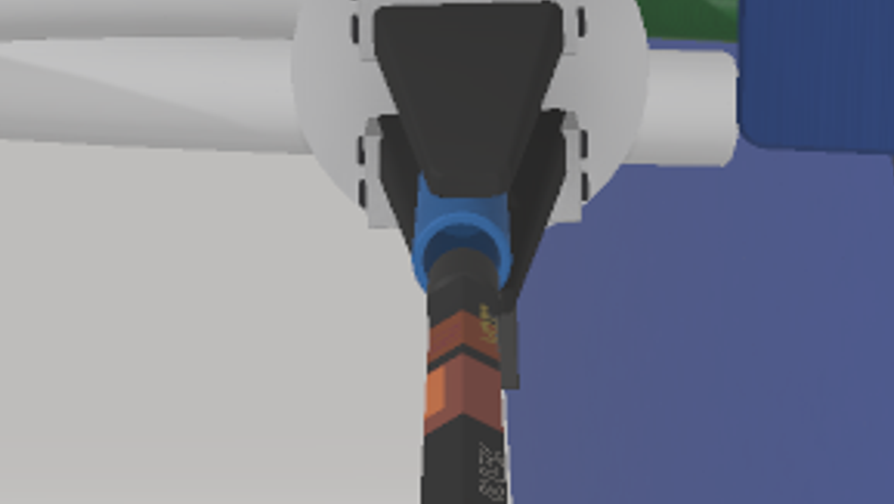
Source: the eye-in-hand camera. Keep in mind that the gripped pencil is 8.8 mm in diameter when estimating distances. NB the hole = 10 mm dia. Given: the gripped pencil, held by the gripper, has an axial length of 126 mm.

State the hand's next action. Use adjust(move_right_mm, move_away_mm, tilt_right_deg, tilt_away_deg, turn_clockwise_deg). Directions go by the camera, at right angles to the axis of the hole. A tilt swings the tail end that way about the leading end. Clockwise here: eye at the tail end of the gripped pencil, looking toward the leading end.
adjust(-0.3, 0.1, 0, 0, 0)
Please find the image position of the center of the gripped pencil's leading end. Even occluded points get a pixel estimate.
(463, 279)
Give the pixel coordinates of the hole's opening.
(461, 261)
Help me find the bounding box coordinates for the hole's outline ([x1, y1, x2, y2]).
[422, 223, 500, 298]
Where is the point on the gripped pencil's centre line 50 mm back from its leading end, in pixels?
(464, 424)
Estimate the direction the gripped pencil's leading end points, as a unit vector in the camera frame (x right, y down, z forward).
[-0.03, -0.24, 0.97]
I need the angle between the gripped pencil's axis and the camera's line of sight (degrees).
17 deg
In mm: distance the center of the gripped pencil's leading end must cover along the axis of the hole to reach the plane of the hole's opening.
8.5 mm
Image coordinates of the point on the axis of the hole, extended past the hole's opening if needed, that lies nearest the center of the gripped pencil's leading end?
(461, 280)
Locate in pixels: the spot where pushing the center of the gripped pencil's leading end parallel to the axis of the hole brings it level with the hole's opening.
(463, 260)
